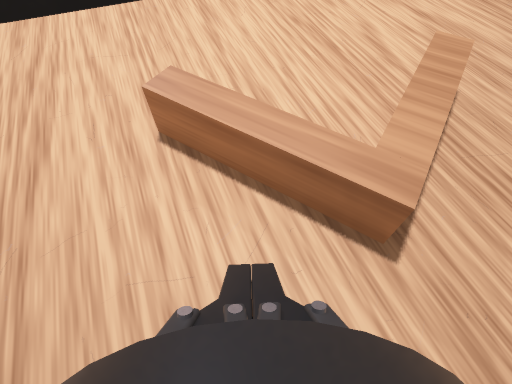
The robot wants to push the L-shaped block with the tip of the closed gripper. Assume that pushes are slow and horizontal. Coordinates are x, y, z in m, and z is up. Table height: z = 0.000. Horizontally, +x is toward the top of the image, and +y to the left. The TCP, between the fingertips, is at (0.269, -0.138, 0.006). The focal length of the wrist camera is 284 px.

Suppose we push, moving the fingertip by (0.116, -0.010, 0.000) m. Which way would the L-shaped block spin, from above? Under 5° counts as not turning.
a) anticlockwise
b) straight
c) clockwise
c
